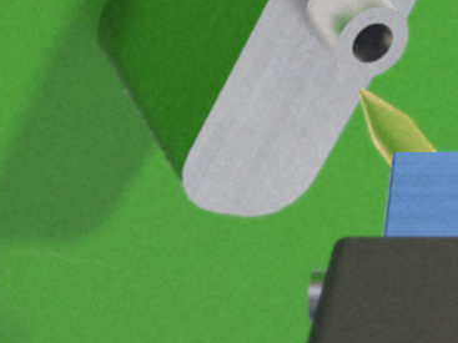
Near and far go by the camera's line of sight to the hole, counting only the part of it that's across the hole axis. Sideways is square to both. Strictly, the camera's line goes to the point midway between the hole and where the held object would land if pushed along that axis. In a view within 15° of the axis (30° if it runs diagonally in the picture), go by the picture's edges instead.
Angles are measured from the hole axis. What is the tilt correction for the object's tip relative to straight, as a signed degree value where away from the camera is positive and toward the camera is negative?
+5°
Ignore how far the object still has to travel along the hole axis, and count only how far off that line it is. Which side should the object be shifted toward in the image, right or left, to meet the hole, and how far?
Right, 5.7 mm
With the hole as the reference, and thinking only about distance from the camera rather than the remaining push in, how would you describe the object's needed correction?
Further from the camera
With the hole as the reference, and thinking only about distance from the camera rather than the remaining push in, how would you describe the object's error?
Closer to the camera than the target
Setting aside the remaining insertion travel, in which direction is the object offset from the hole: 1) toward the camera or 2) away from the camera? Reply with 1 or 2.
1
